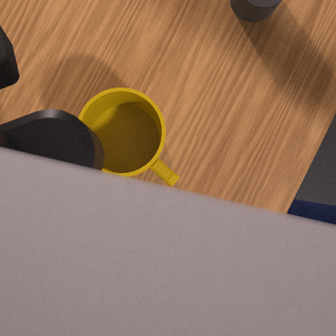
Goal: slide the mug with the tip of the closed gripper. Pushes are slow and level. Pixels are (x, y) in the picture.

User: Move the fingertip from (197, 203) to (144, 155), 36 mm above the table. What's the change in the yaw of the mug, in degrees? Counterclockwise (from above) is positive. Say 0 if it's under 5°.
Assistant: 0
